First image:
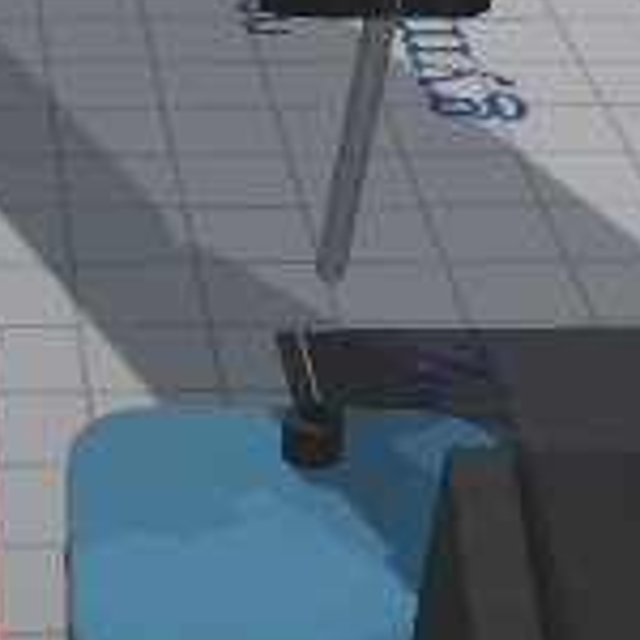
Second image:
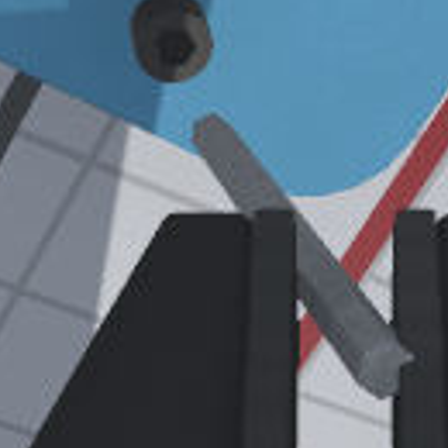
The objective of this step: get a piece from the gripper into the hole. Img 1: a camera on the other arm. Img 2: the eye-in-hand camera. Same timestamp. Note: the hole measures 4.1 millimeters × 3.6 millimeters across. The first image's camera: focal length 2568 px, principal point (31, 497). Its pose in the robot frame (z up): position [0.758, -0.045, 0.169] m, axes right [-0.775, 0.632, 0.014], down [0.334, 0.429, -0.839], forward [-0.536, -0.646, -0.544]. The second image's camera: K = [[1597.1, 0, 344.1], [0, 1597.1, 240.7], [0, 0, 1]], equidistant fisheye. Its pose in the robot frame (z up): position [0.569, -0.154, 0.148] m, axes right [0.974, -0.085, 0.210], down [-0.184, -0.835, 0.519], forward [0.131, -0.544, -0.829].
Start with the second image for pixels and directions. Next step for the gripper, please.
Tilt the piece's back end 6° left and 11° away from the camera, pivoting on its leading end. Twist it 22° clockwise, as seen from its back end. Shift the piece 0.9 mm left and 1.0 mm away from the camera. Then guide it straight in.
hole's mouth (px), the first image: (314, 416)
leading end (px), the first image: (329, 274)
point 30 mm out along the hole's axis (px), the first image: (335, 173)
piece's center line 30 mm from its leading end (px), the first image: (375, 43)
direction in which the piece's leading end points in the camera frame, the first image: [-0.07, 0.71, 0.70]
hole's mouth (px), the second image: (174, 47)
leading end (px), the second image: (210, 132)
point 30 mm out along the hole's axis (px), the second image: (223, 219)
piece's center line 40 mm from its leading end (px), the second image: (351, 323)
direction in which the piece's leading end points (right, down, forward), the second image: [-0.27, -0.33, 0.91]
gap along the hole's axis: 18.6 mm
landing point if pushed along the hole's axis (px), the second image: (181, 35)
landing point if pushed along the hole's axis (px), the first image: (316, 422)
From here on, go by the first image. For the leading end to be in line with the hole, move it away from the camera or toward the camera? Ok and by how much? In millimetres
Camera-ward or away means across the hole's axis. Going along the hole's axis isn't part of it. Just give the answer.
away, 1.3 mm
